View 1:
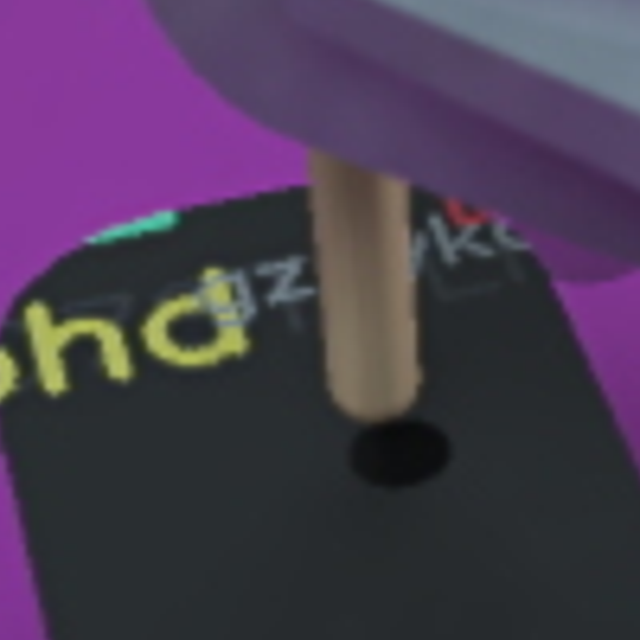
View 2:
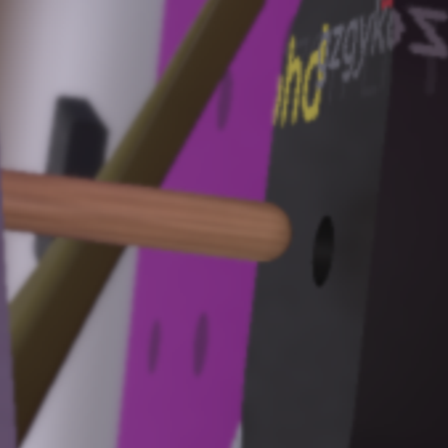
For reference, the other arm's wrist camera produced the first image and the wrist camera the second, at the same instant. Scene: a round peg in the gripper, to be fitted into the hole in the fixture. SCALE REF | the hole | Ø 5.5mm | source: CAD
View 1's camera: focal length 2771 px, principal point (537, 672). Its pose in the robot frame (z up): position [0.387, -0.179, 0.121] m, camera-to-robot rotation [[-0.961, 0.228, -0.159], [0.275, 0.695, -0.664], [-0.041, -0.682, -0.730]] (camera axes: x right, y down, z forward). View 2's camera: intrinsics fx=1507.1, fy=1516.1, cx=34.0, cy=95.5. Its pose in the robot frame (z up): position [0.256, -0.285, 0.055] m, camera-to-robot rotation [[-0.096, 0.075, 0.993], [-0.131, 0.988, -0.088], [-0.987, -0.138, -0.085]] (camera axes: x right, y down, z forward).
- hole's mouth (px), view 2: (322, 251)
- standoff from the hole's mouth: 2.4 mm
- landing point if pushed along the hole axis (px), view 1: (380, 445)
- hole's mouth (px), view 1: (399, 452)
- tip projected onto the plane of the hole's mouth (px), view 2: (321, 239)
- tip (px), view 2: (290, 235)
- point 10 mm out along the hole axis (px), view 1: (383, 304)
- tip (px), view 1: (376, 411)

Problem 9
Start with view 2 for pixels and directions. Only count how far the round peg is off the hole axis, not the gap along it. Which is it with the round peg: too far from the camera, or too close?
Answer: Too far from the camera, 0.8 mm.

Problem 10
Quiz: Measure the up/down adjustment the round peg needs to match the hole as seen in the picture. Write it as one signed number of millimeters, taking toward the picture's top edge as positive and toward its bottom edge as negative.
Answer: -0.9 mm
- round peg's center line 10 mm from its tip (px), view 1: (363, 259)
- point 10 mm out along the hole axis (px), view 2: (194, 233)

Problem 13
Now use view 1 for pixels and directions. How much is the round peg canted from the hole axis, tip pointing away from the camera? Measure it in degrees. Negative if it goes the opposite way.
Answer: 0
